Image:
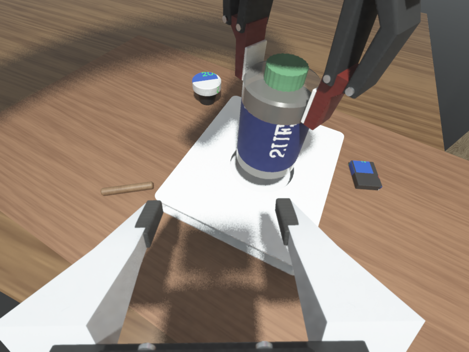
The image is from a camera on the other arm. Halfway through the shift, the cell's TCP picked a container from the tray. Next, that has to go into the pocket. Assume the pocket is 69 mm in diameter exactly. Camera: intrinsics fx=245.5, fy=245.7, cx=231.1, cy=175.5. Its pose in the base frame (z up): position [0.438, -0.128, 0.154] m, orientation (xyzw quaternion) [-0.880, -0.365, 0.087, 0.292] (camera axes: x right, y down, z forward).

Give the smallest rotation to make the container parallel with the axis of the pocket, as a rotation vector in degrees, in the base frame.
[0, 1, 0]
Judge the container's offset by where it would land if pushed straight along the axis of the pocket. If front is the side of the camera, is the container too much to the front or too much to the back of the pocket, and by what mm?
Too much to the back, 2.2 mm.
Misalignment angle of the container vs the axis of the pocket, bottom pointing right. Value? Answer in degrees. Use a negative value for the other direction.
+1
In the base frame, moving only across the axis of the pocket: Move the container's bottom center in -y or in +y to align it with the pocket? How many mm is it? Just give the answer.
2.5 mm -y
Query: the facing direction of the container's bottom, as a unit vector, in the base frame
[0.02, 0.00, -1.00]
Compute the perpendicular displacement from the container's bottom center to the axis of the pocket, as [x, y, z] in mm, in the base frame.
[-0.1, -2.5, 0.0]
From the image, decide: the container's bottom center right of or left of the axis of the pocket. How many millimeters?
1.3 mm right
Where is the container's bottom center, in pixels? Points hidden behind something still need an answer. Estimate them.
(265, 156)
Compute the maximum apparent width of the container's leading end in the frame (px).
55
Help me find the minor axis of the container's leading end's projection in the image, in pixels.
41
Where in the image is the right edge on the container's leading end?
(292, 162)
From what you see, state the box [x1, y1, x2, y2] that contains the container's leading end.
[238, 137, 292, 178]
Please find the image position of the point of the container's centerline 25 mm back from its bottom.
(269, 139)
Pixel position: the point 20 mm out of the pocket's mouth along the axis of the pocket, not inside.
(265, 152)
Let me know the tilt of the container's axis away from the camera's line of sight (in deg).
42
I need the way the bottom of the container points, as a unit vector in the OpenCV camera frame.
[-0.04, 0.59, 0.81]
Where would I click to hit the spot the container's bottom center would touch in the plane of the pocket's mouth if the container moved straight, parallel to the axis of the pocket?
(263, 163)
